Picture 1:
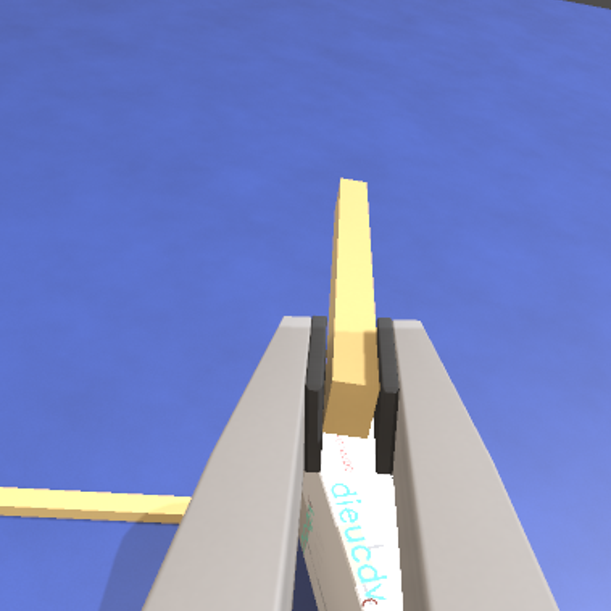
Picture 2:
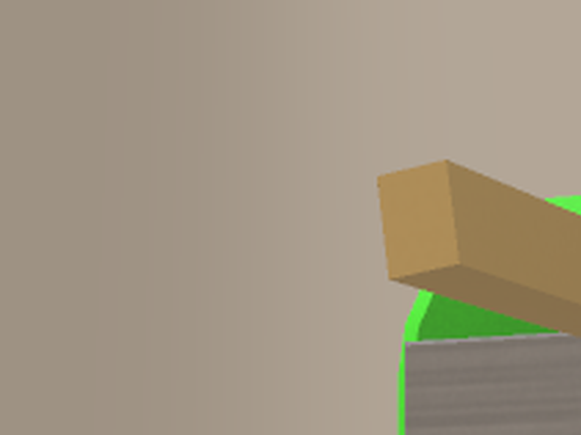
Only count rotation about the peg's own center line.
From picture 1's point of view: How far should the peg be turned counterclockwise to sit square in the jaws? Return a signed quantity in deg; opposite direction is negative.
8
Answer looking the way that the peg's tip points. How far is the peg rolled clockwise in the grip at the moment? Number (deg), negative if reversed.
8
